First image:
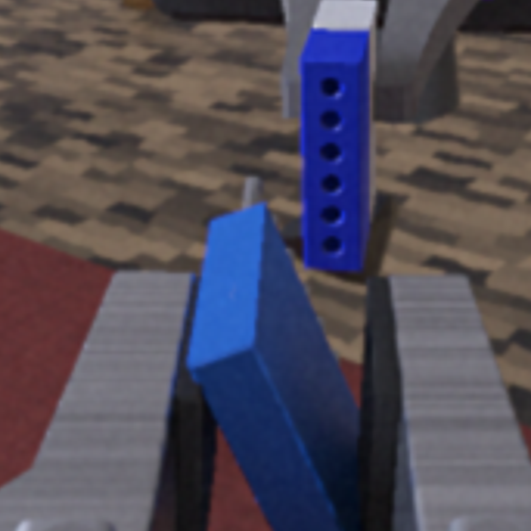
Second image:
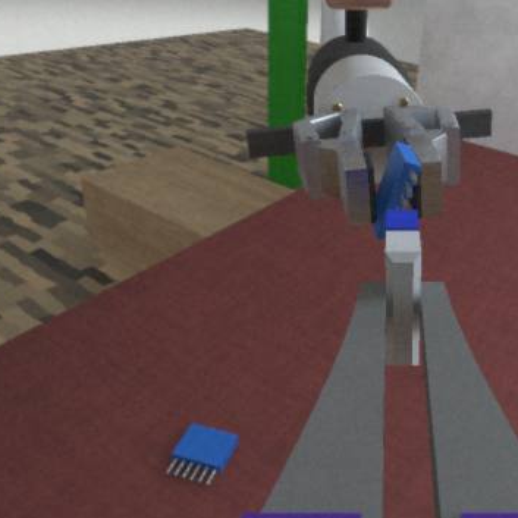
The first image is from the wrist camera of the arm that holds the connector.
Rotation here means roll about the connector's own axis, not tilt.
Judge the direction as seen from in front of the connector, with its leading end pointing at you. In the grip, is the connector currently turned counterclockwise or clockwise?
Clockwise
